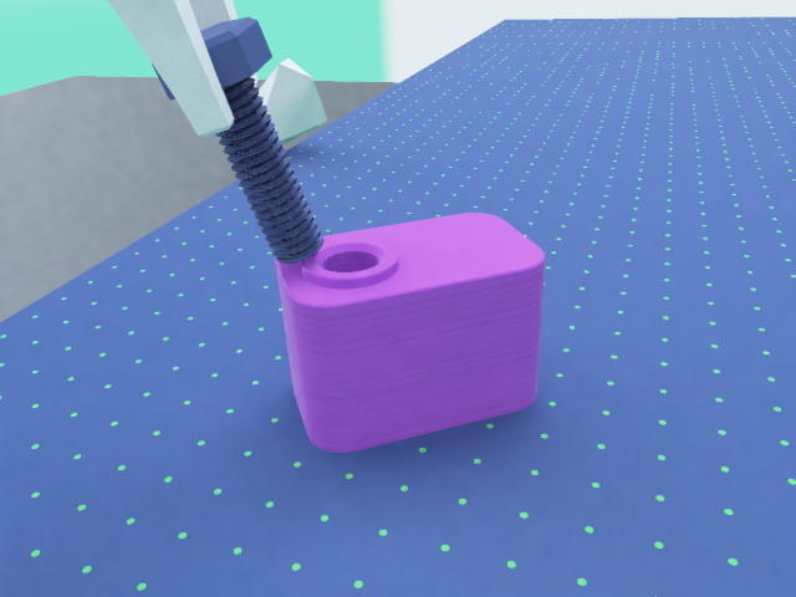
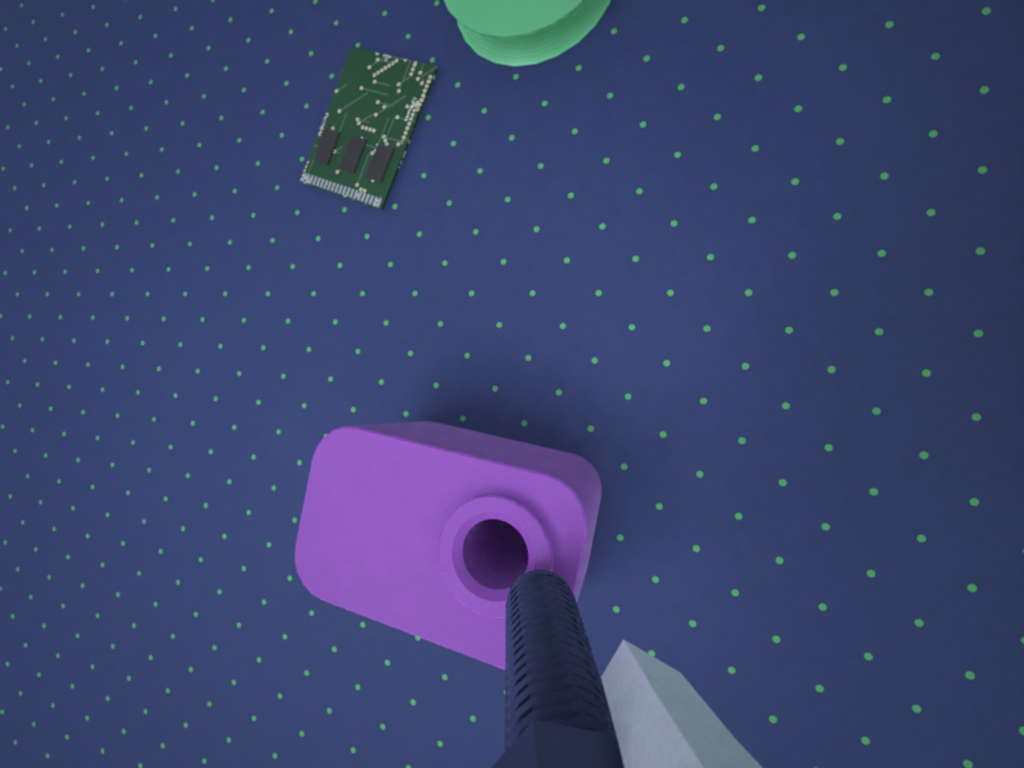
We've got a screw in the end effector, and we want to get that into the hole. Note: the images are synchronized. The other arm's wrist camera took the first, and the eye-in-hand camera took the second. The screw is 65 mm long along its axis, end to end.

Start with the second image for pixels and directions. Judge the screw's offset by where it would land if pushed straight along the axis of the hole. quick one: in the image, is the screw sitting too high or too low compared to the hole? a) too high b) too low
b

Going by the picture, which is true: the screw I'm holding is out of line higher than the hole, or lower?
lower

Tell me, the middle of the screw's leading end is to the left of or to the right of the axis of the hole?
Right

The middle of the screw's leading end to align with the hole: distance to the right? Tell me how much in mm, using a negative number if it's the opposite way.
-12

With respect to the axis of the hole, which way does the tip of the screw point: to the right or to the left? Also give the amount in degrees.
Left, 16 deg

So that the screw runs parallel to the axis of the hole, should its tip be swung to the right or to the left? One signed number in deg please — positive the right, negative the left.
16

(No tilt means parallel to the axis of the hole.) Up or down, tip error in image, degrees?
Up 3°

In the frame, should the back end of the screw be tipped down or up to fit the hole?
up
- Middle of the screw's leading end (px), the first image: [300, 250]
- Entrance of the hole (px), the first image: [350, 257]
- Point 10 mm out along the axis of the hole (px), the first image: [347, 225]
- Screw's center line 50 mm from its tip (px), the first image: [227, 90]
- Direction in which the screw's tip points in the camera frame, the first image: [0.31, 0.80, 0.52]
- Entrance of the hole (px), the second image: [492, 556]
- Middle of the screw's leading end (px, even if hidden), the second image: [540, 602]
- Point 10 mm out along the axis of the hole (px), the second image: [478, 571]
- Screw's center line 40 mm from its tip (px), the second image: [561, 744]
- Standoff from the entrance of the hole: 2 mm
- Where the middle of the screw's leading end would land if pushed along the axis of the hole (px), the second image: [542, 598]
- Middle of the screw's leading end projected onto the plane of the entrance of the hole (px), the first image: [301, 256]

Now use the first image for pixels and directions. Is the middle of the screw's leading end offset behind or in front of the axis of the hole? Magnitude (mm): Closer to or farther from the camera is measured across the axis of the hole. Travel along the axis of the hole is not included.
Behind, 3 mm
